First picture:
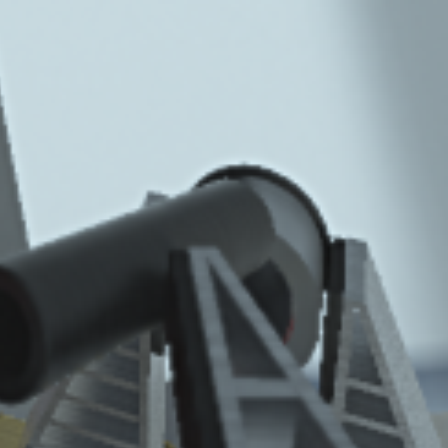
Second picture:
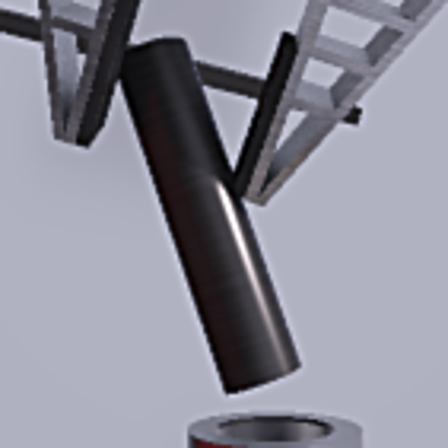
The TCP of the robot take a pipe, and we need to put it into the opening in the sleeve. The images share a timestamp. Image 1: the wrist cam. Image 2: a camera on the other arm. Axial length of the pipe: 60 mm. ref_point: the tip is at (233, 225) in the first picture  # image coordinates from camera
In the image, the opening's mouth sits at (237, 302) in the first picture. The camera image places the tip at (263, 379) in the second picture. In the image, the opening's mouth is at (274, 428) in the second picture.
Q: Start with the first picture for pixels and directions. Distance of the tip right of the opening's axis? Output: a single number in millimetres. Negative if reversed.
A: -3.7

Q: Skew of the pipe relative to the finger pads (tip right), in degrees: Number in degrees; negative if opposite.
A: 37

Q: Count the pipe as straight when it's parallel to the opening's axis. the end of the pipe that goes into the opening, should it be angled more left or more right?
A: left

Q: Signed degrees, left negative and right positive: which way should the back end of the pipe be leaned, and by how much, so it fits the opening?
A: +19°

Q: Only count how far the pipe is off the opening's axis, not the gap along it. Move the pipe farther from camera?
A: Yes

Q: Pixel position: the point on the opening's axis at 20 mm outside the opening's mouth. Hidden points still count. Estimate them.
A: (223, 357)

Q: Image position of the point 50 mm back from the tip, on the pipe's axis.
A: (48, 310)

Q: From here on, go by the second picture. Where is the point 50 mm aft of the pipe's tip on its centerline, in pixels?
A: (166, 101)

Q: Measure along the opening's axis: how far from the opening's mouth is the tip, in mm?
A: 5.2 mm

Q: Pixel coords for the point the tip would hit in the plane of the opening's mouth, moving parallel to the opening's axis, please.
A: (263, 411)

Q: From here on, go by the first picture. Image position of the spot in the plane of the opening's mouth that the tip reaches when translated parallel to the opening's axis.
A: (236, 215)
